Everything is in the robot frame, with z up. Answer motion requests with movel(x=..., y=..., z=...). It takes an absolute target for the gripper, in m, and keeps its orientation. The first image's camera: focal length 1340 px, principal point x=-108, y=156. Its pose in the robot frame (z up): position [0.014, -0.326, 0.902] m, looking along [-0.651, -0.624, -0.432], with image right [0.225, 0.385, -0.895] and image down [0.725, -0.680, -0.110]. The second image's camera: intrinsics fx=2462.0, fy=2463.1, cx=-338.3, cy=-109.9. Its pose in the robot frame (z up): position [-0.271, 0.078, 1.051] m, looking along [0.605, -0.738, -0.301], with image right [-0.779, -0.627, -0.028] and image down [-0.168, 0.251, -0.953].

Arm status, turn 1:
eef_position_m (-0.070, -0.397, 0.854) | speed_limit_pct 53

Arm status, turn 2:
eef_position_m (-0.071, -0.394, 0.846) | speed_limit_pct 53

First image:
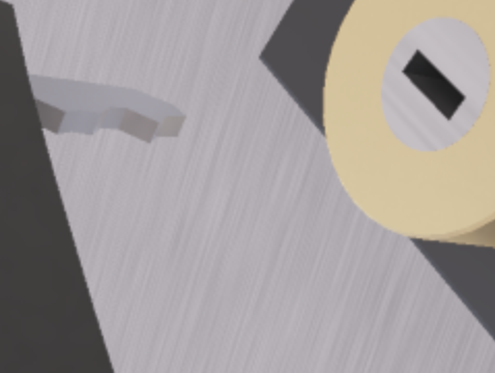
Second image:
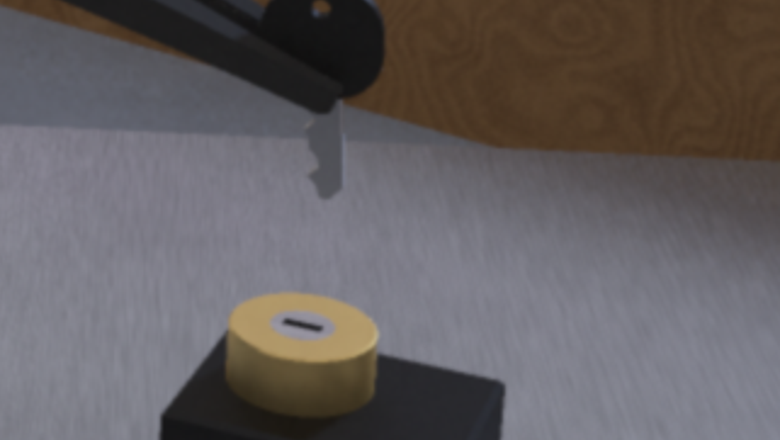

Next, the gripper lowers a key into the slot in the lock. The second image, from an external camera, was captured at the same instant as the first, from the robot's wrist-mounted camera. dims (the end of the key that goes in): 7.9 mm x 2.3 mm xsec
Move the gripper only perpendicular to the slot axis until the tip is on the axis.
movel(x=-0.072, y=-0.385, z=0.846)
